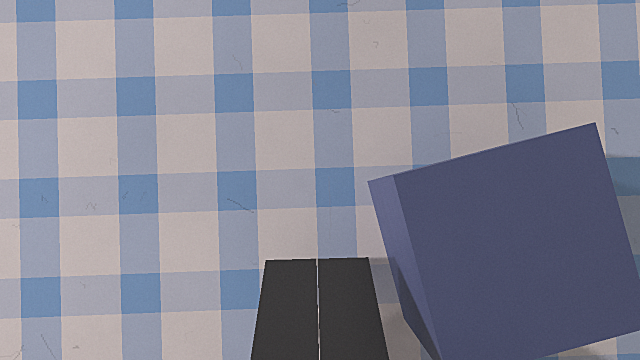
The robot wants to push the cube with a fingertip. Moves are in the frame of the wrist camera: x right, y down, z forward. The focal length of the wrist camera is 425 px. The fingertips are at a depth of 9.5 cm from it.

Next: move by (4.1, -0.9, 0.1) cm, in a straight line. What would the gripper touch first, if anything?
The cube

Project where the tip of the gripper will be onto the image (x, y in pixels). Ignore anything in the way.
(497, 254)
